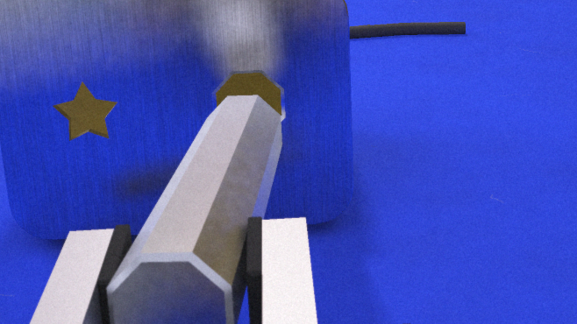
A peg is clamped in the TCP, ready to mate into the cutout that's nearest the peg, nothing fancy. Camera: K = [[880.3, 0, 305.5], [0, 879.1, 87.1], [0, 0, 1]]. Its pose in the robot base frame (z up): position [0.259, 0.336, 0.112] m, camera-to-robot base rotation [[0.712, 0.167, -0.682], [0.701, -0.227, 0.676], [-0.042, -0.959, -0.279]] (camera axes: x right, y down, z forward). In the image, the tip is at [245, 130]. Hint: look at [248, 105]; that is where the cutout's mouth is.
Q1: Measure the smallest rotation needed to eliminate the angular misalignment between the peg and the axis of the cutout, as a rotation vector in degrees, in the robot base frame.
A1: [2, 2, 5]
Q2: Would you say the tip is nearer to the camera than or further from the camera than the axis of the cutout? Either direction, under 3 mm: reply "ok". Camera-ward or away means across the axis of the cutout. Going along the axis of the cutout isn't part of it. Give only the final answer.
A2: Nearer
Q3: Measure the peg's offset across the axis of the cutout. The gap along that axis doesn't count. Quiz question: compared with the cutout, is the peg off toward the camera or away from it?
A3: Toward it
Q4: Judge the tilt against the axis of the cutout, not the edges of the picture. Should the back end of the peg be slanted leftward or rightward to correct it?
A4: It should be slanted rightward.
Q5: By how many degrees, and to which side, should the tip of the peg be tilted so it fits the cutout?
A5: 5.7° to the left
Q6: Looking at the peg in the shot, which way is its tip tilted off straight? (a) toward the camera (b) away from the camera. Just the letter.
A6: b
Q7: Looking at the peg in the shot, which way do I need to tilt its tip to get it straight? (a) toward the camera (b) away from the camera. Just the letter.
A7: a
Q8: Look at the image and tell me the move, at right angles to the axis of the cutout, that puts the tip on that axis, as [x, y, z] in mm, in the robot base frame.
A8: [0.1, 0.1, -4.3]
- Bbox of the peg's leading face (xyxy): [212, 98, 278, 161]
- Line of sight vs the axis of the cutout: 17.2°
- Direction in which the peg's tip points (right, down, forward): [0.05, -0.23, 0.97]
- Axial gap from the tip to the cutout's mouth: 33.9 mm
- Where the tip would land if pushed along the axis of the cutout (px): [247, 90]
